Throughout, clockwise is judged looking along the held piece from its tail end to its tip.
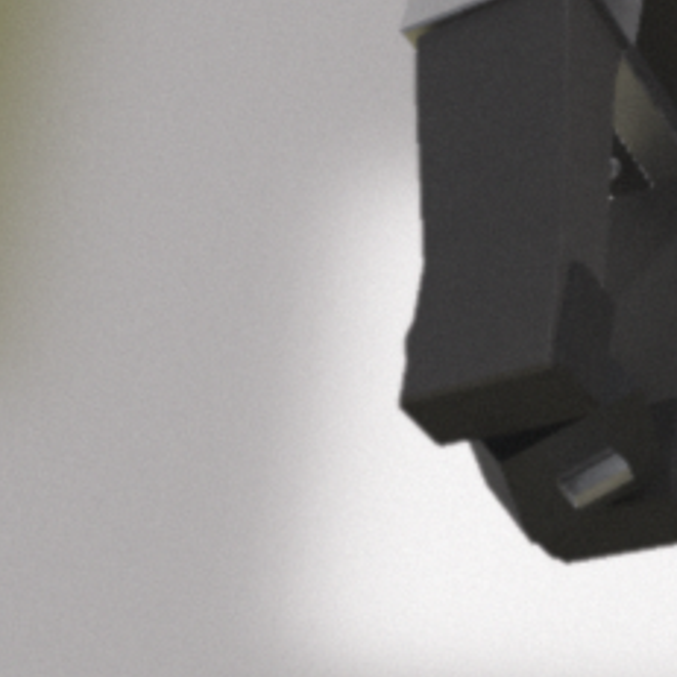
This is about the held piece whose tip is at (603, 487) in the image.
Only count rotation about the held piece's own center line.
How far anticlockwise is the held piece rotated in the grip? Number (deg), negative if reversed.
17
